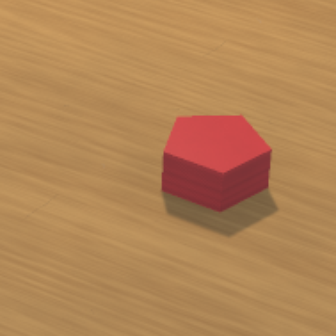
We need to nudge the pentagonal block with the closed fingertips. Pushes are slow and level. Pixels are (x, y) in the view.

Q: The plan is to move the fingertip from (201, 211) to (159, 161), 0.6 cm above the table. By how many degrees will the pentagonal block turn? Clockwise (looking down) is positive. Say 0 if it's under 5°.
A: 47
